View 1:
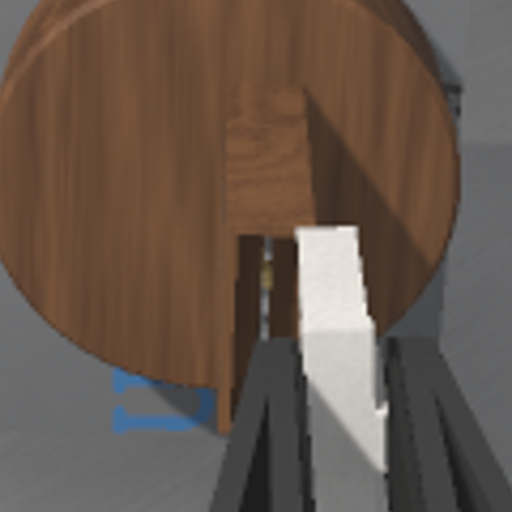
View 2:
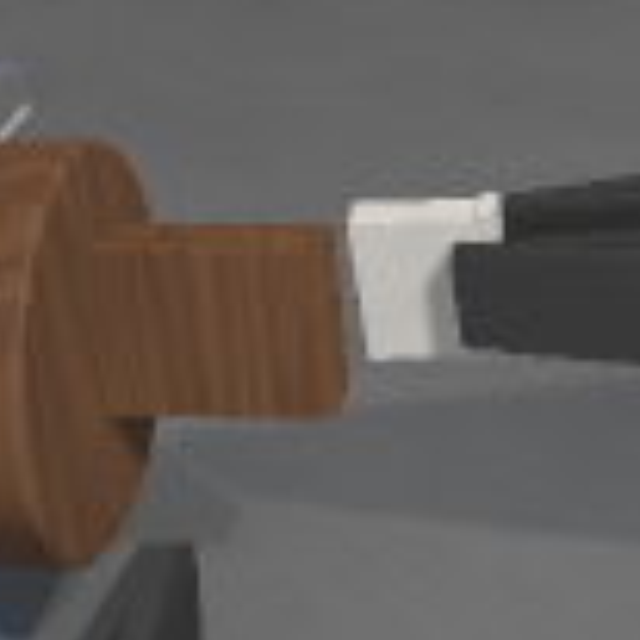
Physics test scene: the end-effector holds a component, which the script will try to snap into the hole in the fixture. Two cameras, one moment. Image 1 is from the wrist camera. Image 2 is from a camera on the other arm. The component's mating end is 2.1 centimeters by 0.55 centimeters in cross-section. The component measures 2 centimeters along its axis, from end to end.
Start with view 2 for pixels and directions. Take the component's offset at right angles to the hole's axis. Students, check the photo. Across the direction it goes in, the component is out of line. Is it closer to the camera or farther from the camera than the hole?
Farther

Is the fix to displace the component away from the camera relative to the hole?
No

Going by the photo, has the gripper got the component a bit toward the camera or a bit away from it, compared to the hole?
A bit away from the camera, 4 mm.

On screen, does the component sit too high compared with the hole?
Yes

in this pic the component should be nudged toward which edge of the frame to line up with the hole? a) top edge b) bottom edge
b

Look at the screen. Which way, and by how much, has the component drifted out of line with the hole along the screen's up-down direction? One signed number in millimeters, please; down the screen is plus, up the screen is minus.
-5 mm
